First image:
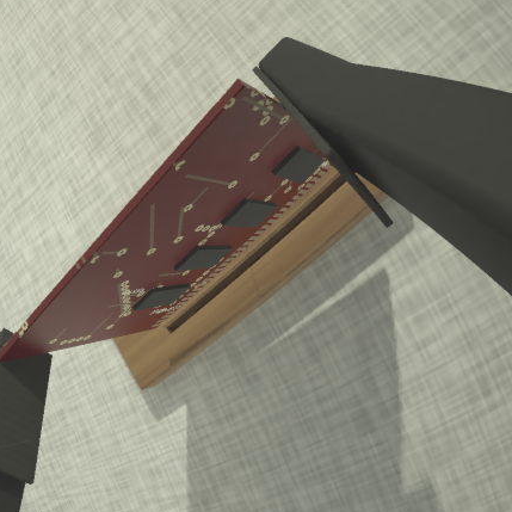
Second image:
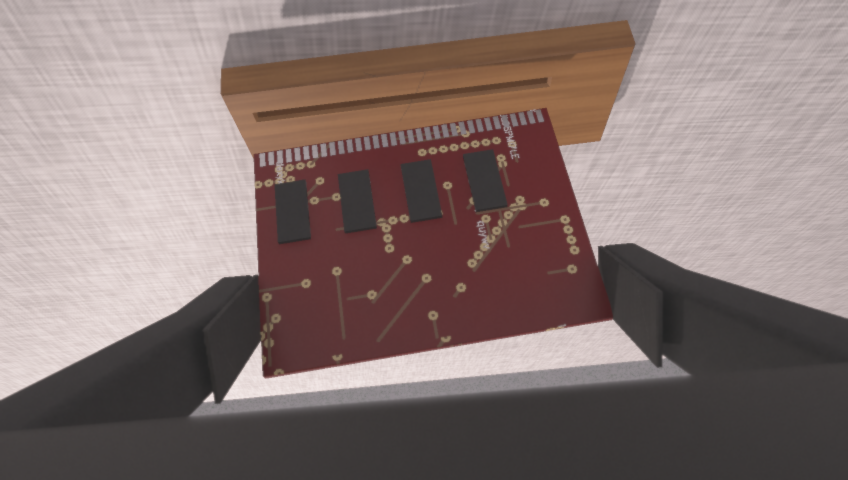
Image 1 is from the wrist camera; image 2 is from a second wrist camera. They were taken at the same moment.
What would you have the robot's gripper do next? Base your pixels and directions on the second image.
Tilt the held workpiece's tail end 3 degrees left, pivoting on its leading end. Move the held workpiece 1.4 mm right and 1.4 mm toward the camera. Then slide it straight in.
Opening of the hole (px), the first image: [256, 255]
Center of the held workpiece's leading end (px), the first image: [243, 246]
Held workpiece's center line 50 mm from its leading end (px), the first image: [102, 249]
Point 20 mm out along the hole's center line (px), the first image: [219, 252]
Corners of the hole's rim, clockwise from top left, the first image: [166, 326], [352, 162], [358, 169], [170, 333]
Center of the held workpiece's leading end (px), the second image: [401, 132]
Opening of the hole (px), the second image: [403, 99]
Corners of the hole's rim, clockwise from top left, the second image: [259, 114], [545, 79], [544, 85], [261, 119]
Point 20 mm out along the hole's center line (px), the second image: [412, 171]
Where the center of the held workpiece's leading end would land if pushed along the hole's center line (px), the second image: [397, 104]
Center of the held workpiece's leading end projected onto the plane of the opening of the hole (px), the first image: [257, 247]
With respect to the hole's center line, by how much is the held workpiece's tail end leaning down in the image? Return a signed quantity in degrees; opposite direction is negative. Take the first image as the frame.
+3
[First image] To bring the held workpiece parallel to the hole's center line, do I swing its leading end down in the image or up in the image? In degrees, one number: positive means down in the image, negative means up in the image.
+3
